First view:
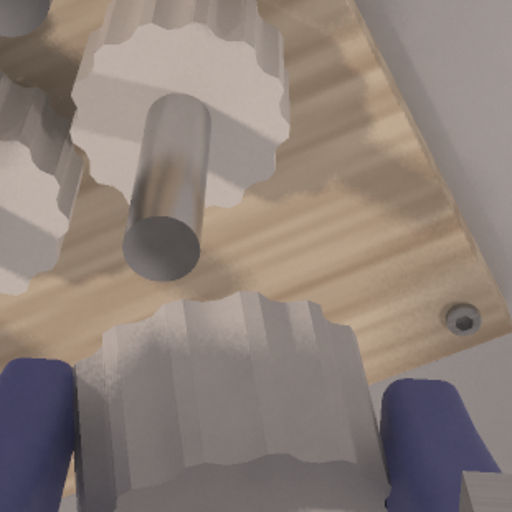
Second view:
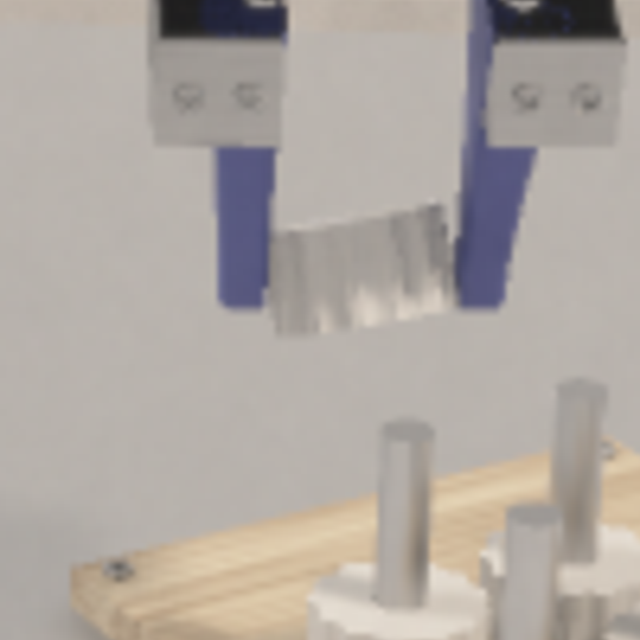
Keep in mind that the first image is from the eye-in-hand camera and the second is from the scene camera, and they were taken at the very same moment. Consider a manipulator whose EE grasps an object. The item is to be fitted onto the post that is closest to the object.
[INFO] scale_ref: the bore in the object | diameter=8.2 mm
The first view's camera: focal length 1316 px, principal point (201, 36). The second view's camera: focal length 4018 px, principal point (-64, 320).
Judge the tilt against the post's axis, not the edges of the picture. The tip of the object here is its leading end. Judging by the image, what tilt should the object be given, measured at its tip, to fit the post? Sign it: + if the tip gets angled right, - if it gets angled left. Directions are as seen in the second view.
-13°
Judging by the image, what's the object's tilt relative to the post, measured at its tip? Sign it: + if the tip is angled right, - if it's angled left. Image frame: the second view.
13°
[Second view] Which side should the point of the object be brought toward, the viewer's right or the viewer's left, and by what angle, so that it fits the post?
The viewer's left, 13°
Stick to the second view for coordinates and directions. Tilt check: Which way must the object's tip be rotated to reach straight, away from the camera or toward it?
The tip must be rotated 19° away from the camera.
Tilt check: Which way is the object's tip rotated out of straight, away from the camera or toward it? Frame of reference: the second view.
The tip is rotated 19° toward the camera.
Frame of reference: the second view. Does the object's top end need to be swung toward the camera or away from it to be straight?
The top end needs to be swung toward the camera.
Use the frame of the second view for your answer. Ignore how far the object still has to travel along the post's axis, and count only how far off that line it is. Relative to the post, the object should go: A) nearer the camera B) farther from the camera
A
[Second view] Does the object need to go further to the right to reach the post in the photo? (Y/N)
Y
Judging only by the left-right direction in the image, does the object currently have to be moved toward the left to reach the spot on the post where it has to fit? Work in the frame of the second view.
No
